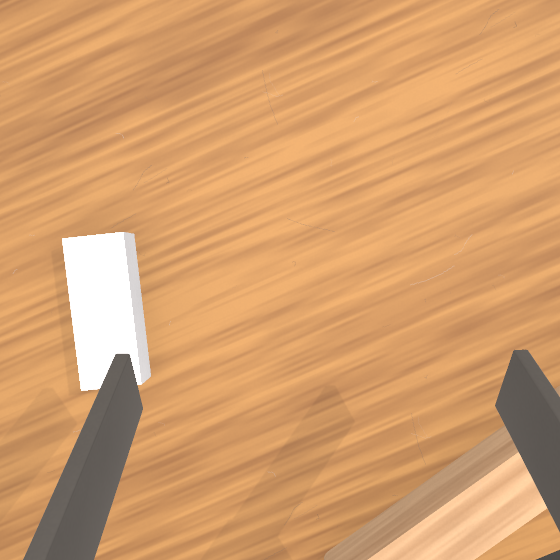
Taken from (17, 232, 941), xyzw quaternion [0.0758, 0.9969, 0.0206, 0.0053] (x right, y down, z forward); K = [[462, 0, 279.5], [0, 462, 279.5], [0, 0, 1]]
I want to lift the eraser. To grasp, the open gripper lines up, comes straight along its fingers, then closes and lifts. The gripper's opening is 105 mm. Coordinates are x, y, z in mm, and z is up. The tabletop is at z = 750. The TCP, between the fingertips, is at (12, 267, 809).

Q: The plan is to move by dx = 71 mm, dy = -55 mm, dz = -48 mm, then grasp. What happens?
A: It's held firmly, and lifts cleanly.

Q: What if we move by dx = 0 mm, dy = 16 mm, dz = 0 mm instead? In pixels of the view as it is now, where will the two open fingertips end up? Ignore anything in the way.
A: (146, 432) and (509, 429)

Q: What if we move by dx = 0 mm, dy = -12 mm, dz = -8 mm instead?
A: (139, 335) and (484, 331)

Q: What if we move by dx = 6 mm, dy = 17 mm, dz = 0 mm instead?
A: (125, 440) and (487, 437)

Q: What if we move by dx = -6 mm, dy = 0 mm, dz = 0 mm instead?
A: (156, 377) and (521, 374)

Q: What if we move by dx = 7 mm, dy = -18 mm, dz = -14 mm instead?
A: (121, 315) and (452, 312)
